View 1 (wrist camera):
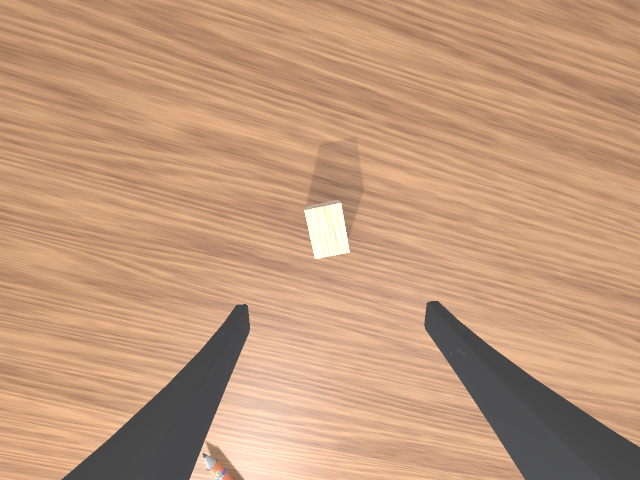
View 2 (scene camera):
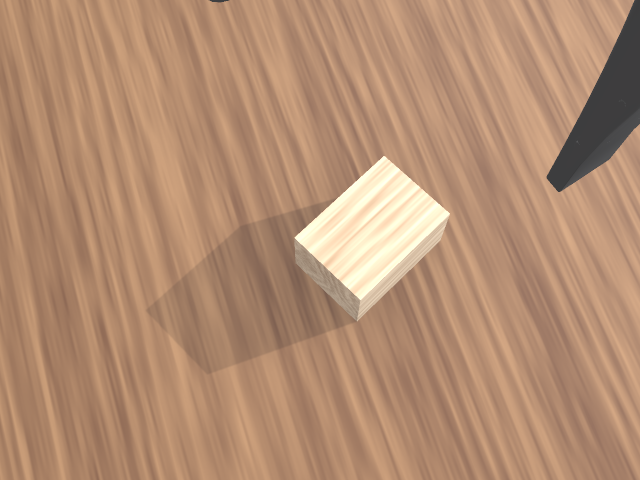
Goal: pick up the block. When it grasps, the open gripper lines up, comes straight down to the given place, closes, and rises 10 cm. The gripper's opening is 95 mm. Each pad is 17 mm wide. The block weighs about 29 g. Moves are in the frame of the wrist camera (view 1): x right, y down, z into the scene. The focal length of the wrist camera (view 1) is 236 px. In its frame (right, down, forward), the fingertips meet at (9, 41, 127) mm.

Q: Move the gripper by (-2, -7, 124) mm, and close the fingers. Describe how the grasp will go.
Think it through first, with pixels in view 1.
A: Open fingertips: (282, 271) and (371, 270)
Their height above the table: 14 mm
Way in: clear.
Between the pads: nothing. They close 10 mm to the side of it.
Answer: The fingers miss it, and close on air.
